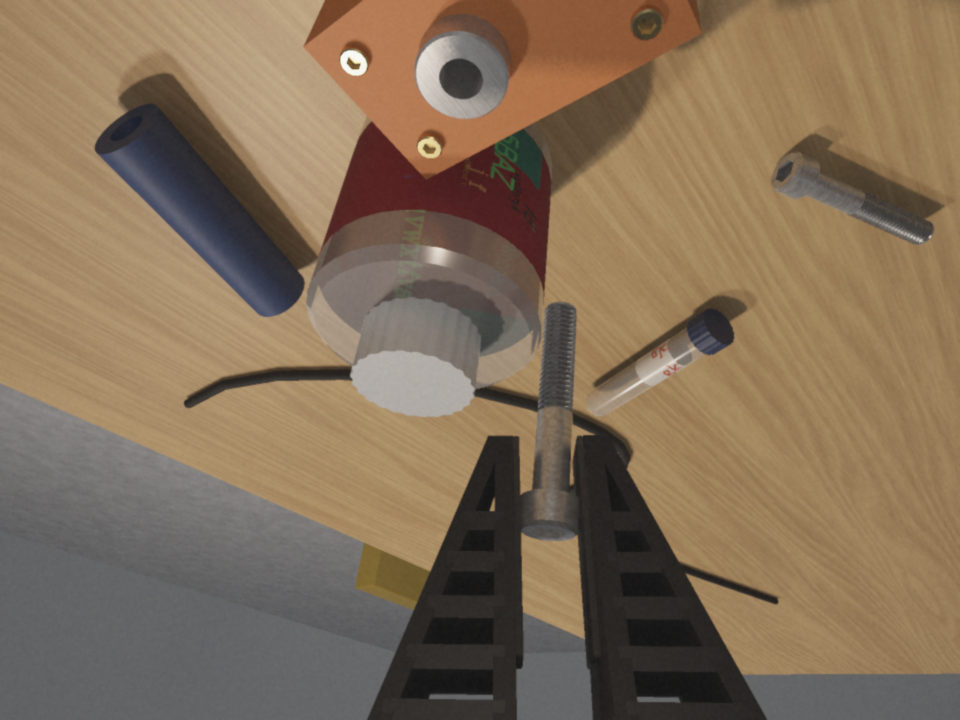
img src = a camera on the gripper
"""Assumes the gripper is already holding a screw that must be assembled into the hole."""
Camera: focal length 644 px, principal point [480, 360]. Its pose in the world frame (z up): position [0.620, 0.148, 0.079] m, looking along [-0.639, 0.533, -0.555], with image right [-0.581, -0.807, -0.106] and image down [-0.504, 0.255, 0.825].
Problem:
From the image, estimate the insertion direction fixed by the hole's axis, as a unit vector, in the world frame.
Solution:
[0.00, 0.00, -1.00]
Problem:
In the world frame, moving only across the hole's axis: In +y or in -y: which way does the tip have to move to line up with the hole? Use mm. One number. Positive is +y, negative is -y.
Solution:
-7.7
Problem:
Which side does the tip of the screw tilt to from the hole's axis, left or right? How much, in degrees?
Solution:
0°
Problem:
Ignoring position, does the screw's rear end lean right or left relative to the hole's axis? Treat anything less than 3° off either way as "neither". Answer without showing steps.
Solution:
neither
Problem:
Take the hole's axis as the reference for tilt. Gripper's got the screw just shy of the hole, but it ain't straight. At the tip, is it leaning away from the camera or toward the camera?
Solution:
Toward
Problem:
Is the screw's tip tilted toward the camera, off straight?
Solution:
Yes.
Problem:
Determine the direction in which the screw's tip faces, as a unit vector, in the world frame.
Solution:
[0.04, -0.04, -1.00]
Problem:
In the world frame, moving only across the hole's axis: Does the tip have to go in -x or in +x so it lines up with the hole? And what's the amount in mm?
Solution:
+x, 42.4 mm
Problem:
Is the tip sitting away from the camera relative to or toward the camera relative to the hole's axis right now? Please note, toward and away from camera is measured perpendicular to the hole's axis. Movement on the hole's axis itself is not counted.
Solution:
Away
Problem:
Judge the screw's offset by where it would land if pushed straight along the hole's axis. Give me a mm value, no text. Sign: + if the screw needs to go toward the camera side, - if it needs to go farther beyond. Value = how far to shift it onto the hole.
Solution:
38.3
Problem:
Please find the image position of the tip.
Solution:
[560, 310]
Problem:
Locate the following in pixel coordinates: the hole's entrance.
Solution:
[460, 79]
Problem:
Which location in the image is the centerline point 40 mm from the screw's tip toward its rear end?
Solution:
[548, 526]
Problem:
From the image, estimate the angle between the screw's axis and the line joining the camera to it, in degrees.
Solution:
54°
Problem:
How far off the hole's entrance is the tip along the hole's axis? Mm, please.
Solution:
9.1 mm
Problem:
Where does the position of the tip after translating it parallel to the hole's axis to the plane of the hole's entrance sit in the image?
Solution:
[562, 273]
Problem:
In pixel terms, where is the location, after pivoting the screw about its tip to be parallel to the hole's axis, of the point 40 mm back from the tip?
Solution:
[551, 521]
